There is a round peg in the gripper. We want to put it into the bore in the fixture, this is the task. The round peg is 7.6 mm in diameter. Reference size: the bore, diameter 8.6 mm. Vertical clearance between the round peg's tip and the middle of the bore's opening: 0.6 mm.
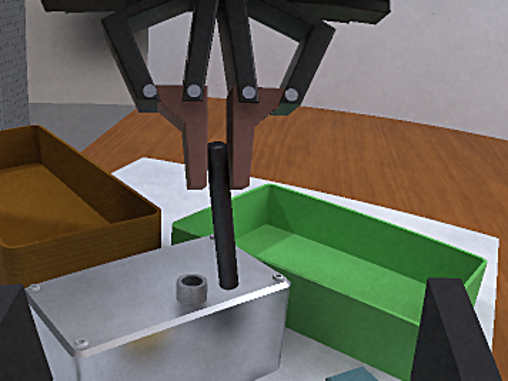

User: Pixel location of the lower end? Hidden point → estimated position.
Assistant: (229,286)

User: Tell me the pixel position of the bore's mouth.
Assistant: (192,280)

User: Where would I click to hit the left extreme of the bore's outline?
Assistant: (181,280)

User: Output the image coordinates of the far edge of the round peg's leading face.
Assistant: (229,282)

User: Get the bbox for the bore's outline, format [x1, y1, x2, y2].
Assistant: [181, 275, 202, 285]

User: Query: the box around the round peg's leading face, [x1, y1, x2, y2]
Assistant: [221, 282, 237, 290]

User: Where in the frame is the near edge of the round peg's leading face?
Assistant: (229,290)

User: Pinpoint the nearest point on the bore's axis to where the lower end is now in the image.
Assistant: (192,279)

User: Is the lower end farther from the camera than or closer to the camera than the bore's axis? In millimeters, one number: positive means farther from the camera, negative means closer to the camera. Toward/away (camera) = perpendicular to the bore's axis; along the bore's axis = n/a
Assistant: -4.1

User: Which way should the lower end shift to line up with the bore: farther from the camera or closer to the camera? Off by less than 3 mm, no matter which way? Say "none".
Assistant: farther

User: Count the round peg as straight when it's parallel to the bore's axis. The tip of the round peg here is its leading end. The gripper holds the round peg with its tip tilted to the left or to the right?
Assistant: The tip is tilted to the right.

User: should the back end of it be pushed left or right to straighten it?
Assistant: right
